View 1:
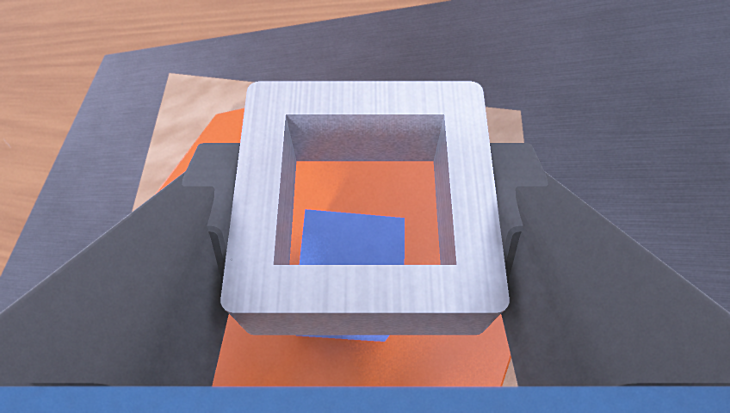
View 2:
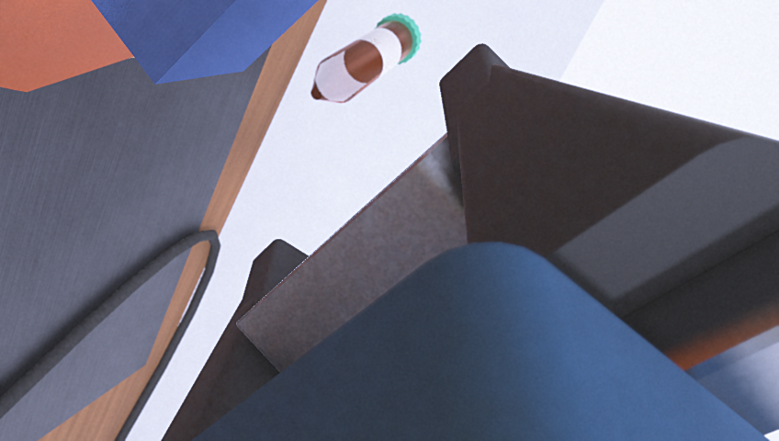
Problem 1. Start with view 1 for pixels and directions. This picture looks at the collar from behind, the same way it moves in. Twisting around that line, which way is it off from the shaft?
Counterclockwise.

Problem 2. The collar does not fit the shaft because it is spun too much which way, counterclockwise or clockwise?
counterclockwise

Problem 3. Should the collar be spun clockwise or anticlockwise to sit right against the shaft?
clockwise

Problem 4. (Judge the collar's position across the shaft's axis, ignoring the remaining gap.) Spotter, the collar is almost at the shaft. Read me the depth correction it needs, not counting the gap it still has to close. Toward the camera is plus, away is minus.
-4.4 mm

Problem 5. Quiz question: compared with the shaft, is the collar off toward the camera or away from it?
Toward it

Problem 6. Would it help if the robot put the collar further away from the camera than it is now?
Yes

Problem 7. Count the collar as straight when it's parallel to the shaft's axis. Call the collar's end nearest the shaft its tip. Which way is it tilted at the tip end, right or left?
right

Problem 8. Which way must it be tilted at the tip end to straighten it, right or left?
left
